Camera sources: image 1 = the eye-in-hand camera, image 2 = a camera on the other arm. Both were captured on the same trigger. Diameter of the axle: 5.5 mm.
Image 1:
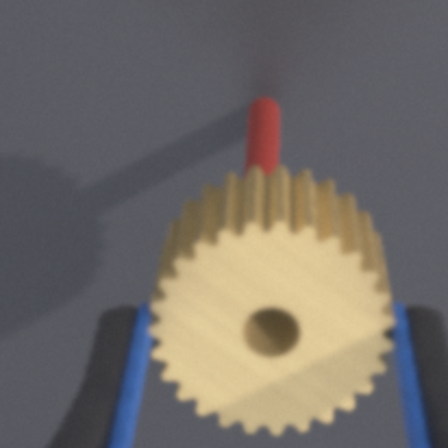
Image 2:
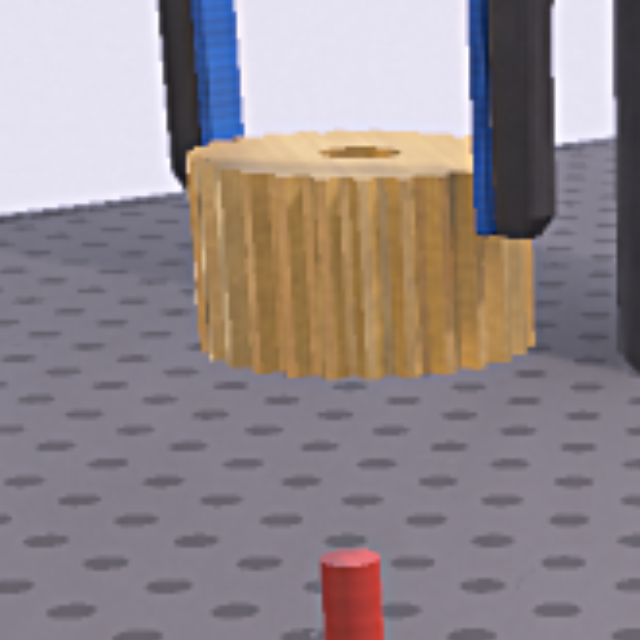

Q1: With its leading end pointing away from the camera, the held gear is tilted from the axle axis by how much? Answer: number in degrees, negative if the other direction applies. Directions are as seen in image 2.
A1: 0

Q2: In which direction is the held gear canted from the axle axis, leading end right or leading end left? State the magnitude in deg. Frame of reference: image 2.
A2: 0 deg

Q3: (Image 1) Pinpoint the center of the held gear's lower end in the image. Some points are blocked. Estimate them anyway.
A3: (272, 267)

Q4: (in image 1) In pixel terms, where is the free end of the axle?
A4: (259, 214)

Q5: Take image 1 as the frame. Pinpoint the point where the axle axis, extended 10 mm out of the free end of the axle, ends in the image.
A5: (258, 244)

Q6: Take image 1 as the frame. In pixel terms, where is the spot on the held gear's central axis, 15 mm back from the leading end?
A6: (271, 324)

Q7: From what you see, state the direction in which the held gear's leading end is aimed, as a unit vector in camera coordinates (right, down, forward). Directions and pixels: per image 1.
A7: [0.00, -0.42, 0.91]

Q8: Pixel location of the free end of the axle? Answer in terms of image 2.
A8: (349, 557)

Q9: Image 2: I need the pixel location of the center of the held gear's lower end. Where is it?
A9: (369, 342)

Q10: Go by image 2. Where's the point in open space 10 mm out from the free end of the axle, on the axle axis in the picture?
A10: (343, 454)

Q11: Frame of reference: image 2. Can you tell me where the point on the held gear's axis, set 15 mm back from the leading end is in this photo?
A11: (361, 175)

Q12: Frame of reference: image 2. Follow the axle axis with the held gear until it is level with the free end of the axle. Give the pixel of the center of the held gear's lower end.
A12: (380, 556)

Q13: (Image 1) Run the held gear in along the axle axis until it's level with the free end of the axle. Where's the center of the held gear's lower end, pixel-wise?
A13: (273, 203)
